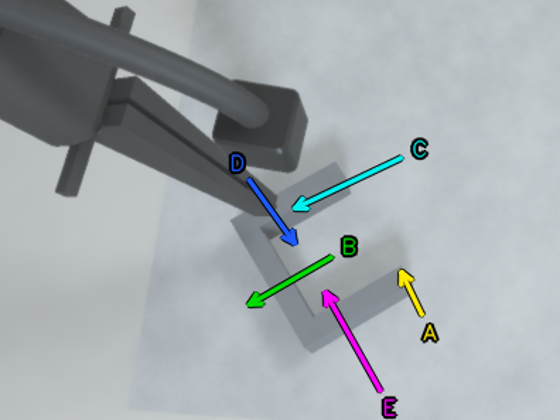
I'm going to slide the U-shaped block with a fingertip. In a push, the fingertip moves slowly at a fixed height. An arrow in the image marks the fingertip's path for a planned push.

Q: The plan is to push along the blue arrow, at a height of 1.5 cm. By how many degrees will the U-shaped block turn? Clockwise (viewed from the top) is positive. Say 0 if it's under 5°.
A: 0
